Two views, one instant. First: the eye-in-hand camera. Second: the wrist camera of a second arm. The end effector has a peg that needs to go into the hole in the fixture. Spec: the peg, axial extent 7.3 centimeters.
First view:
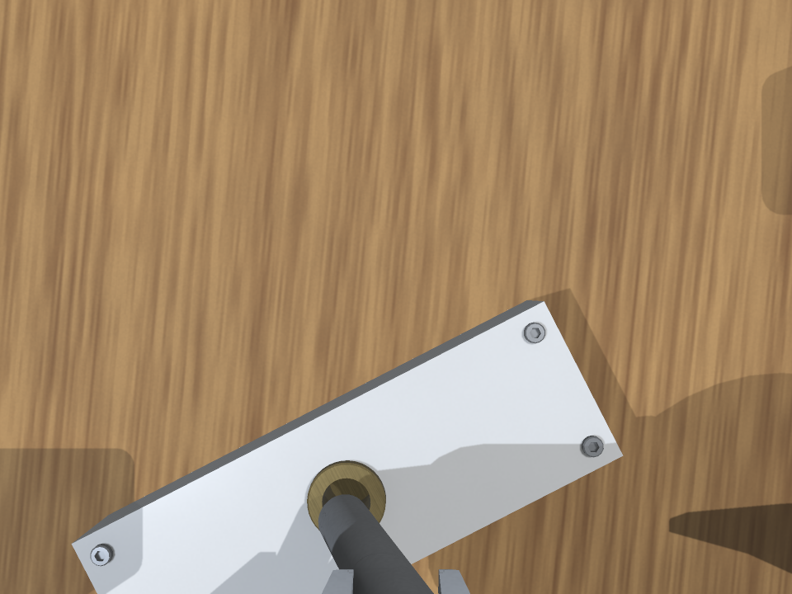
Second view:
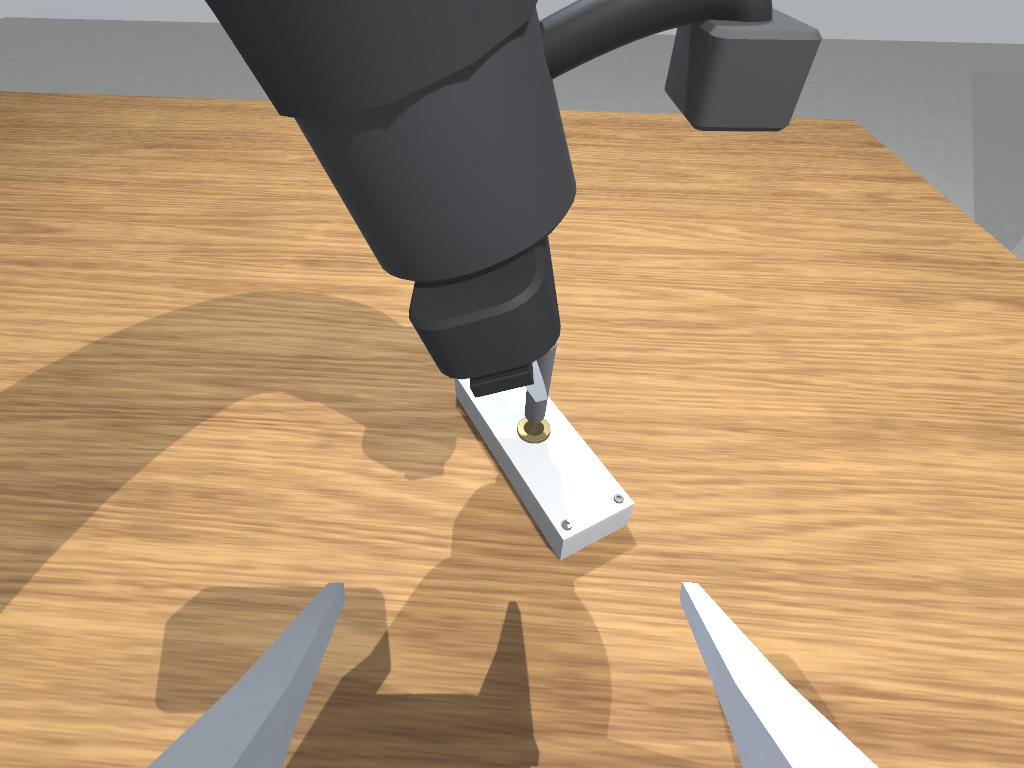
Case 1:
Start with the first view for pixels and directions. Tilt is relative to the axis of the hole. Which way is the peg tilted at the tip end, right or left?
Left
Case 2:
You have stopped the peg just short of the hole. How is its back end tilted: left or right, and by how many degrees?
Right, 16°
